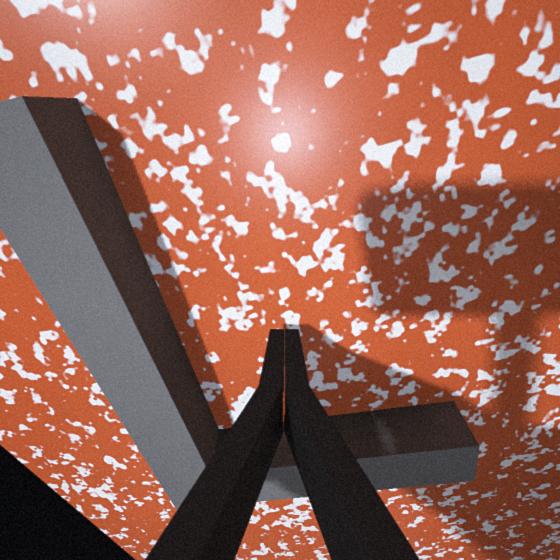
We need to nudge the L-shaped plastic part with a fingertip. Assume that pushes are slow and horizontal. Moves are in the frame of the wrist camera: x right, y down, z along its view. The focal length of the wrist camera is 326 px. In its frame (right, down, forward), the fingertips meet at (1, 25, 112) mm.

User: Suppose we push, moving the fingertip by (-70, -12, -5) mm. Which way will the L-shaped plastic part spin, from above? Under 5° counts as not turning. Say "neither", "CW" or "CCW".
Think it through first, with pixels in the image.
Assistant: The push goes from (284, 351) to (72, 318).
In the image, it goes mostly left.
The center of mass is at (227, 398). Projected to the push's height, it's at (228, 394).
The push's line passes above the center of mass.
Pushing left, above the center of mass, turns it counterclockwise.
Answer: CCW
